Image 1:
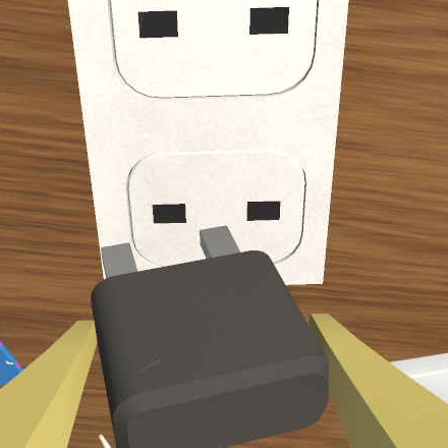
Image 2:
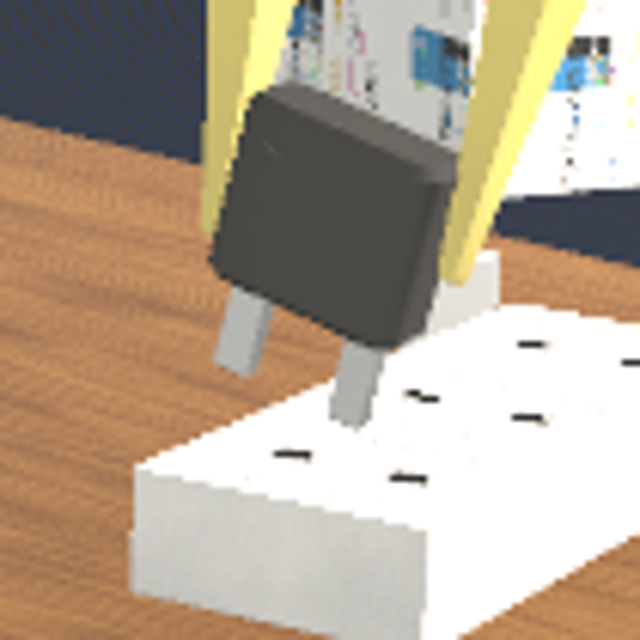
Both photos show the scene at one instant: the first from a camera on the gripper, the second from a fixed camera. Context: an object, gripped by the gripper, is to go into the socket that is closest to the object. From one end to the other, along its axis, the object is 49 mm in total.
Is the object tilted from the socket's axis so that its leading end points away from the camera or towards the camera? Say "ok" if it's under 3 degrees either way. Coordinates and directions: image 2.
away
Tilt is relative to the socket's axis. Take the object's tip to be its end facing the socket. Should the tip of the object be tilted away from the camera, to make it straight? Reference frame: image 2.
No
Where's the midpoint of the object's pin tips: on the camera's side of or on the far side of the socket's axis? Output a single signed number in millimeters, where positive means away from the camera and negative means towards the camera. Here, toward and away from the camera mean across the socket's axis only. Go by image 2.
5.1
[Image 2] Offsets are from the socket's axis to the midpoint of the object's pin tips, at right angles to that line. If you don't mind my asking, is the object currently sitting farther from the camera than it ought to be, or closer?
farther
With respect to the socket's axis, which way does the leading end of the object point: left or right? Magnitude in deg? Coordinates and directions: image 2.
left, 12 degrees
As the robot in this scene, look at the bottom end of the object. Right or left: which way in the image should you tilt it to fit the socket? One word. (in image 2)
right
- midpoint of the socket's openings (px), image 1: [216, 212]
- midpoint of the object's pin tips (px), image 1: [164, 242]
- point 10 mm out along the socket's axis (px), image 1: [218, 238]
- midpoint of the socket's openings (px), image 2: [352, 466]
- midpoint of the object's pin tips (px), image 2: [290, 396]
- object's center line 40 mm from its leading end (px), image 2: [348, 174]
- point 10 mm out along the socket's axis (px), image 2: [354, 408]
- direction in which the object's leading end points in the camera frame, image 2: [-0.30, 0.83, 0.47]
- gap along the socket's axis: 10.1 mm
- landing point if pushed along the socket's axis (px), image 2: [288, 454]
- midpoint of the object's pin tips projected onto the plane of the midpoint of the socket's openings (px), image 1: [166, 216]
